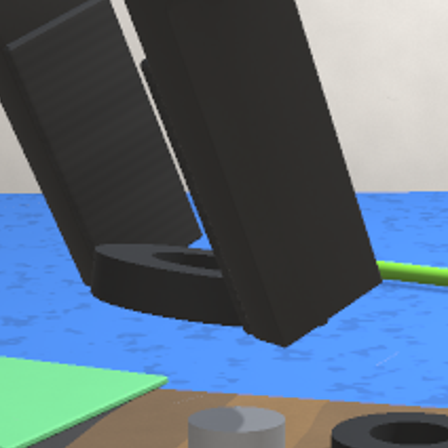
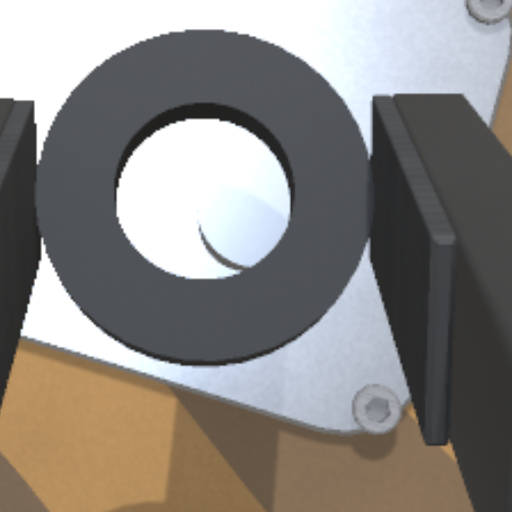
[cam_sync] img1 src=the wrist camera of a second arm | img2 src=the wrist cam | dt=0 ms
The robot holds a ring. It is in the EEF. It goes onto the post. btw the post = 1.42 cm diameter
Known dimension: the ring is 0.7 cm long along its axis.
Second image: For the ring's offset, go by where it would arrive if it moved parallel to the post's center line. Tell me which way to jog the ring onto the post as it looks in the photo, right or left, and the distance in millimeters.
Right, 6.3 millimeters

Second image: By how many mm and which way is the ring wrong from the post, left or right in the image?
6.3 mm left

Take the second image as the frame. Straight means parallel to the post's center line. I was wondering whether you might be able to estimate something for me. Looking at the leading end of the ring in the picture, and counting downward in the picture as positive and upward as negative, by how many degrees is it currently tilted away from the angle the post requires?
+8°

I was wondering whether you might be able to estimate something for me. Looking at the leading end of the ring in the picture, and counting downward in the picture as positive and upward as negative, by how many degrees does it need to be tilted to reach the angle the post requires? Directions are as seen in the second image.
-8°

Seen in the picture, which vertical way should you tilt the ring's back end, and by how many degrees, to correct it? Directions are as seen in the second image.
Down, 8°
